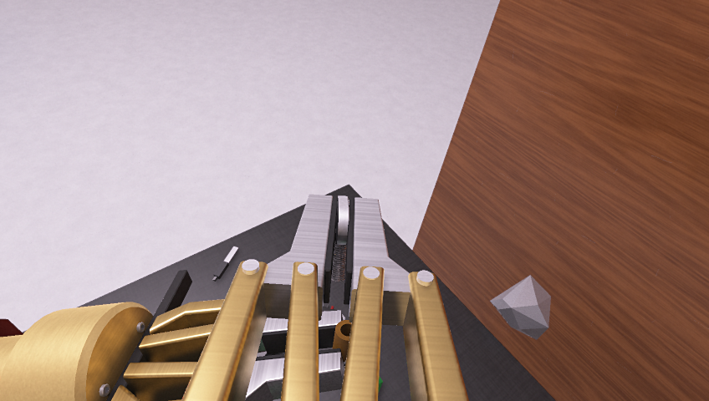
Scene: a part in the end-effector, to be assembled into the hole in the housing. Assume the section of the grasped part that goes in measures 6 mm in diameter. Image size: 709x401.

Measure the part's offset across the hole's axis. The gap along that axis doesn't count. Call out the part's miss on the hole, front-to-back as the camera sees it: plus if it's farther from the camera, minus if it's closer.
-5.5 mm

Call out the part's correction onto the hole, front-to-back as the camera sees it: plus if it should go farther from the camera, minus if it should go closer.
+5.5 mm

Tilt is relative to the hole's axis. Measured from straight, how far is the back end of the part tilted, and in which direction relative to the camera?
3.9°, away from the camera

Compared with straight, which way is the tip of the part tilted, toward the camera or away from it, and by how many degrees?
Toward the camera, 3.9°

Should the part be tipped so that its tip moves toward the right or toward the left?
Its tip should move toward the left.

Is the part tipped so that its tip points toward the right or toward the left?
Its tip points toward the right.

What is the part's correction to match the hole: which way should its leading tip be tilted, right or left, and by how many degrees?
Left, 3.0 degrees

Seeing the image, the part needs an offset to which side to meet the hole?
The right
